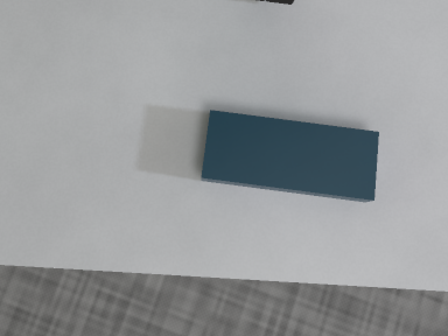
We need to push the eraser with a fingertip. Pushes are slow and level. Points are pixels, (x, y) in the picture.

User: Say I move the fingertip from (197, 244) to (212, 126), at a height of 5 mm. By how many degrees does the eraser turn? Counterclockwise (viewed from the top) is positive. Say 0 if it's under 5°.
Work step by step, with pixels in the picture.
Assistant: In the picture, it goes mostly up.
The center of mass is at (288, 156).
The push's line passes left of the center of mass.
Pushing up, left of the center of mass, turns it clockwise.
Answer: -35
